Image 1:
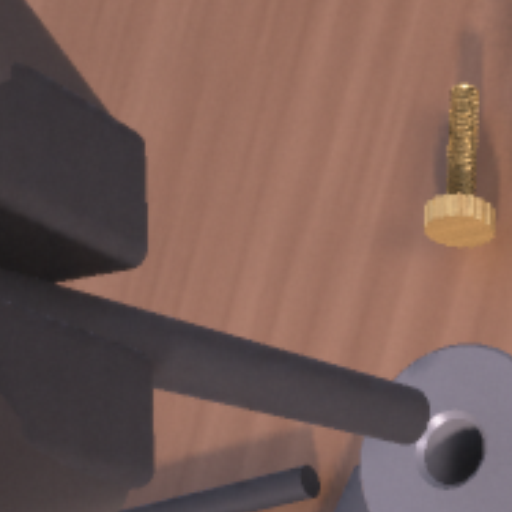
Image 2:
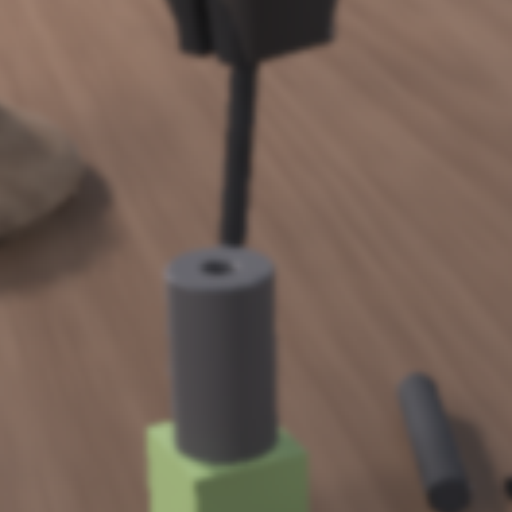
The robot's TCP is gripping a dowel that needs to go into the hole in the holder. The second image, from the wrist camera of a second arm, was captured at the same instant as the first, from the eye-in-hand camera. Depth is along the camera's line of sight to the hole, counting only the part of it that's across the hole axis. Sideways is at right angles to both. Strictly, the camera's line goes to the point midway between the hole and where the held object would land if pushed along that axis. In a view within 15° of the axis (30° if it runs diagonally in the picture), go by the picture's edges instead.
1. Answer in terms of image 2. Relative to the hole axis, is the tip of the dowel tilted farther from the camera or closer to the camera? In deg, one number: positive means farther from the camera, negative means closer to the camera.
-10

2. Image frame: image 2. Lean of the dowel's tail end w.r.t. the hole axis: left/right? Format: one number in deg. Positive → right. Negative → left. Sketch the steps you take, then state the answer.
Tip at (232, 244)
20 mm back along its center line: (240, 126)
If it were straight, that would be at (228, 131)
The difference has a component of 12.3 px right
At about 6.07 px/mm, that's 12.3 / 6.07 = 2.0 mm
Its tail end leans asin(2.0 / 20) = 6° that way, so its tip points left
Answer: 6

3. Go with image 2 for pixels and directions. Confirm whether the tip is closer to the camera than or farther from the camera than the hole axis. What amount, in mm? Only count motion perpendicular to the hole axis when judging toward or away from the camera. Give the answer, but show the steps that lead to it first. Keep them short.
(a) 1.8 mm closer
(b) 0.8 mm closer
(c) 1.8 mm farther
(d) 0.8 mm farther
Image 2: tip at (232, 244), hole at (219, 266)
Image 1: tip at (407, 415), hole at (450, 449)
Let g be the gap along the axis, d the offset away from image 2's camera, and s the offset to the right in image 2
s ≈ 2.3 mm
In image 2 it looks 3.7 mm out along the axis: 0.92 g + 0.39 d = 3.7
In image 1 it looks -0.7 mm across the axis (down is positive): 1.0 d + 0.04 s = -0.7
Solving: g = 4.4 mm, d = -0.8 mm
Answer: b

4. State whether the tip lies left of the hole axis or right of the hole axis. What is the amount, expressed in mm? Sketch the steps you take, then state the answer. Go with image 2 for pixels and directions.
Tip at (232, 244), hole at (219, 266)
Gap along the axis ≈ 4.3 mm
Pushed straight in, it lands at (233, 268)
Its miss has a component of 13.8 px right
Scale that way ≈ 5.89 px/mm
Offset = 13.8 / 5.89 = 2.3 mm
Answer: right, 2.3 mm

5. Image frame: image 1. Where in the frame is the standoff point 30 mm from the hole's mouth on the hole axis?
(219, 320)

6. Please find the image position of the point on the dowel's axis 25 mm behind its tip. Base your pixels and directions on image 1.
(158, 351)

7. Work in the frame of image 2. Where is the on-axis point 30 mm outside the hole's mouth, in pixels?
(213, 97)

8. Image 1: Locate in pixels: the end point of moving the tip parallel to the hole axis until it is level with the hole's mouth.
(433, 430)

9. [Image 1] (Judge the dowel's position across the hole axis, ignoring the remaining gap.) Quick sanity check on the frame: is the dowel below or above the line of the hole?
Above

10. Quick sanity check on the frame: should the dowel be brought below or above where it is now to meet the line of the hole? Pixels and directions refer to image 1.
Below
